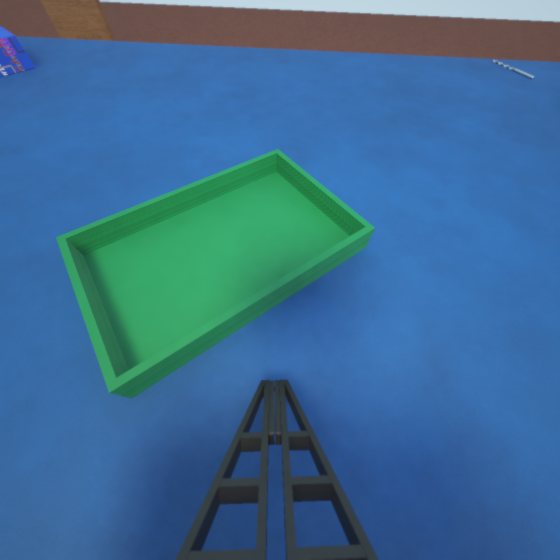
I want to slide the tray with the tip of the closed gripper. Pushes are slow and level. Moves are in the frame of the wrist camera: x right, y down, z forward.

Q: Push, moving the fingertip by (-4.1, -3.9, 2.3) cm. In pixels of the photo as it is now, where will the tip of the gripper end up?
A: (199, 294)

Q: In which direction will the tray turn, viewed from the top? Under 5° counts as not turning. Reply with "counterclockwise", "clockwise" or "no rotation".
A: clockwise

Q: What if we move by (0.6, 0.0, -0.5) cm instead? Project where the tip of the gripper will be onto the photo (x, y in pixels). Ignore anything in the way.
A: (287, 390)
